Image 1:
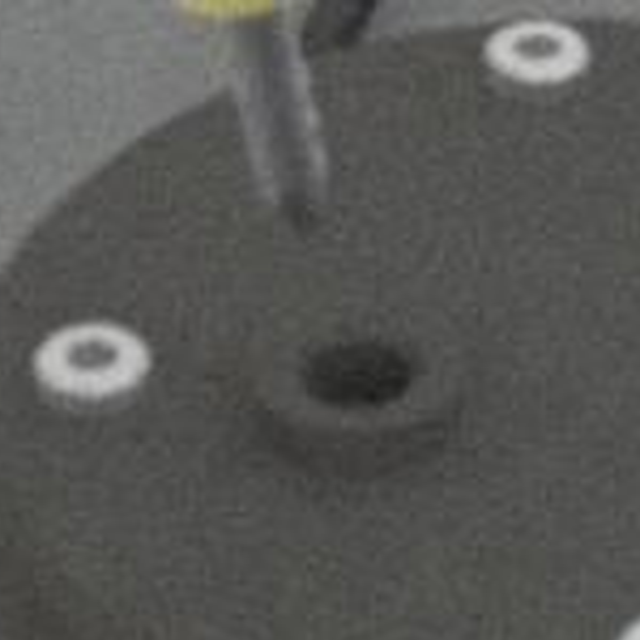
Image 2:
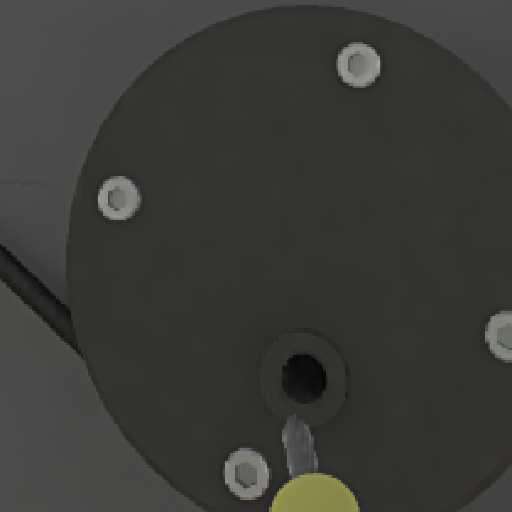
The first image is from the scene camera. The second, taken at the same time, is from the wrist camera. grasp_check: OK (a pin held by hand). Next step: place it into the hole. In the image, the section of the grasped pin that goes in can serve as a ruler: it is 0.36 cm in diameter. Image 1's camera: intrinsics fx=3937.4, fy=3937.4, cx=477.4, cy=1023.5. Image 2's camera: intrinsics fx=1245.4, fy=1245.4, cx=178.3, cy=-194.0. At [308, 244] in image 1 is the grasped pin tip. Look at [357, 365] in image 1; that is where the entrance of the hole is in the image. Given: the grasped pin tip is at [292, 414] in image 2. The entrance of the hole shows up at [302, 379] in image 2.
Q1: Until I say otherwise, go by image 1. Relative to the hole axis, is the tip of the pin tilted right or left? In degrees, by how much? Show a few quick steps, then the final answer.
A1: Tip at [308, 244]
10 mm back along its center line: [280, 127]
If it were straight, that would be at [301, 83]
The difference has a component of 21.9 px left
At about 19.29 px/mm, that's 21.9 / 19.29 = 1.1 mm
Its back end leans asin(1.1 / 10) = 6° that way, so its tip points right
So: right, 6°
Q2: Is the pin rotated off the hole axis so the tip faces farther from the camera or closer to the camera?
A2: farther
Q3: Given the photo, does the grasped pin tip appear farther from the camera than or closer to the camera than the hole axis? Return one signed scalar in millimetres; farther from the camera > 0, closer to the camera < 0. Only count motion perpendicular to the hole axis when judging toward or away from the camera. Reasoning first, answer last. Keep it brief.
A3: Image 1: tip at [308, 244], hole at [357, 365]
Image 2: tip at [292, 414], hole at [302, 379]
Let g be the gap along the axis, d the offset away from image 1's camera, and s the offset to the right in image 1
s ≈ -2.5 mm
In image 1 it looks 6.5 mm out along the axis: 0.81 g + 0.59 d = 6.5
In image 2 it looks 1.7 mm across the axis (right is positive): -0.94 d - 0.34 s = 1.7
Solving: g = 8.7 mm, d = -0.9 mm
So: -0.9
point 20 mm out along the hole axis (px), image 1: [347, 50]
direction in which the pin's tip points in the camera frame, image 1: [0.10, 0.43, 0.90]
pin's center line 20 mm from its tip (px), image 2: [309, 495]
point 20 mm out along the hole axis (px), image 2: [276, 412]
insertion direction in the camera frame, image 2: [0.25, 0.23, 0.94]
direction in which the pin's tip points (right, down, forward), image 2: [-0.01, 0.02, 1.00]
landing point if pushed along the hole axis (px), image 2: [302, 400]
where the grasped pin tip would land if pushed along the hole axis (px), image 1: [313, 376]
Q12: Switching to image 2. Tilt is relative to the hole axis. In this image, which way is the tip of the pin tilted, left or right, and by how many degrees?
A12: Left, 15 degrees
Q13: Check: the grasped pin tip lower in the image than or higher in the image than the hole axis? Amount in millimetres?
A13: lower, 2.6 mm
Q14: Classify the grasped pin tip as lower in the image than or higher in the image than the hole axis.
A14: lower
